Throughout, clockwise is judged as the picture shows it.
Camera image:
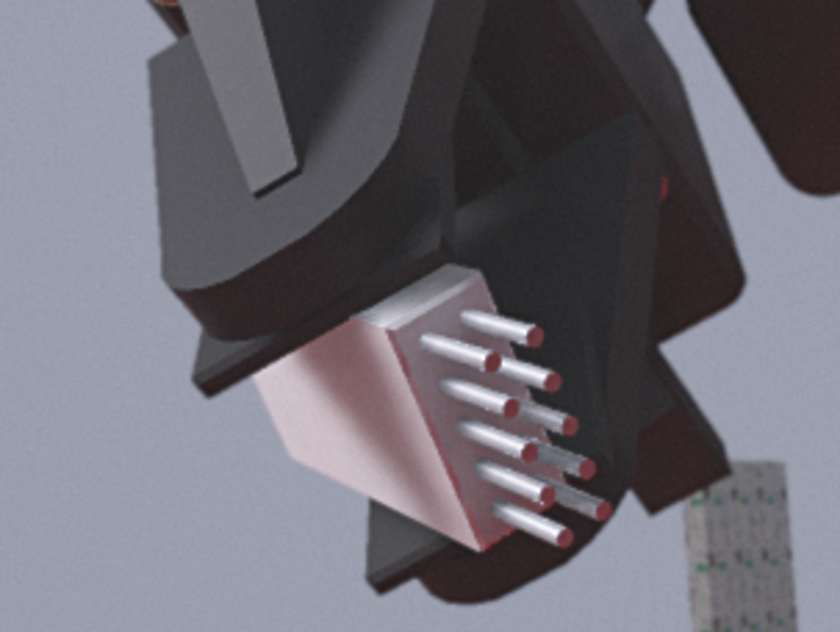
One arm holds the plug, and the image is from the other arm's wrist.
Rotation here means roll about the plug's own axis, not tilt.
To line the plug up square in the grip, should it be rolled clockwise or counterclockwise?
Counterclockwise
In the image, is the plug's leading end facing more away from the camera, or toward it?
Toward
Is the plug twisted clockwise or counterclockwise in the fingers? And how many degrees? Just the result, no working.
14° clockwise
